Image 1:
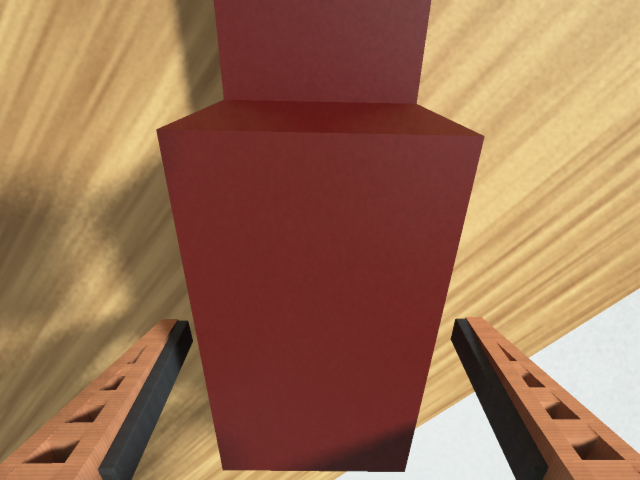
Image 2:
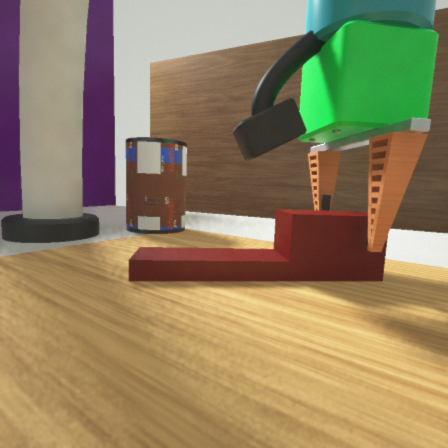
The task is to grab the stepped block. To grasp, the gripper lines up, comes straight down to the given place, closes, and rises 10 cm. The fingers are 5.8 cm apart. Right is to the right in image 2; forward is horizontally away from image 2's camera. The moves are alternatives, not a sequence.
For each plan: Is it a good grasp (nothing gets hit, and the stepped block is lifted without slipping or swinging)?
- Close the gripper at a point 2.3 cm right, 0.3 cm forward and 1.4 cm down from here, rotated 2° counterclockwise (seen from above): No.
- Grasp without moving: Yes.
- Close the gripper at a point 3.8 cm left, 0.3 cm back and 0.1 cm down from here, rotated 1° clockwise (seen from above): Yes.
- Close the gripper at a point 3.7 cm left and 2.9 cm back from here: No.
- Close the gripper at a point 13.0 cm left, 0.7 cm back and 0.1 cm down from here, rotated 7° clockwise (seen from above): No.
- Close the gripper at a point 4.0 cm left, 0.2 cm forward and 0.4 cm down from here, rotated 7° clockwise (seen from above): Yes.
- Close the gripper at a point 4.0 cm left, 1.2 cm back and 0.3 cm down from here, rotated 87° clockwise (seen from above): No.
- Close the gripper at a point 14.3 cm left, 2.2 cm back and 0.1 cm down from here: No.
